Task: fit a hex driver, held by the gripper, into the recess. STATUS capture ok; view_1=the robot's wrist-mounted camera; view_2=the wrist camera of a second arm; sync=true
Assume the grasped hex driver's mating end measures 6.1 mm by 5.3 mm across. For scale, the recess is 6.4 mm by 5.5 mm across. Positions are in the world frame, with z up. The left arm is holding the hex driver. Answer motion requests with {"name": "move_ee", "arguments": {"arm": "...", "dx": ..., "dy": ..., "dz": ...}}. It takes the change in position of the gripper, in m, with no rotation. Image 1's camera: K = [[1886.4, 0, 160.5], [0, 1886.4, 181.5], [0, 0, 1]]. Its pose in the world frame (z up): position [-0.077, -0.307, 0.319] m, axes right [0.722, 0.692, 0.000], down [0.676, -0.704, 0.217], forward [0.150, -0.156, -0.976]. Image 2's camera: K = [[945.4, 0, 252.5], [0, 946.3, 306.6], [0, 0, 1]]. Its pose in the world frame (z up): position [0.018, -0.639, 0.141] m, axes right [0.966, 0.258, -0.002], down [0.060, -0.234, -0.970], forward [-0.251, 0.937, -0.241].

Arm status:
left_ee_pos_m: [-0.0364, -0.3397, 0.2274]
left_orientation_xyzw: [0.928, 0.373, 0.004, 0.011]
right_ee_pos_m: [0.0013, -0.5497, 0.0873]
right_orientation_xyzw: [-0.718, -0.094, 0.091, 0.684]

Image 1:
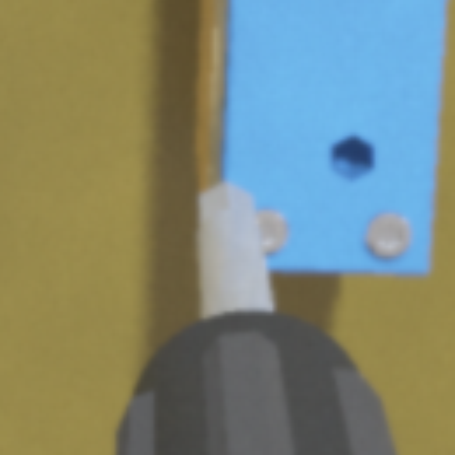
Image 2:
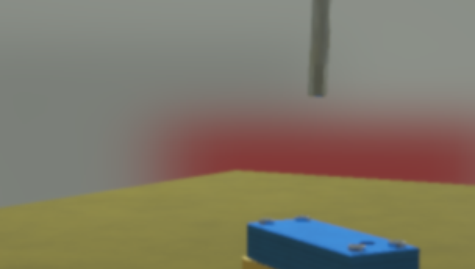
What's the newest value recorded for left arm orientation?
[0.928, 0.373, 0.004, 0.011]
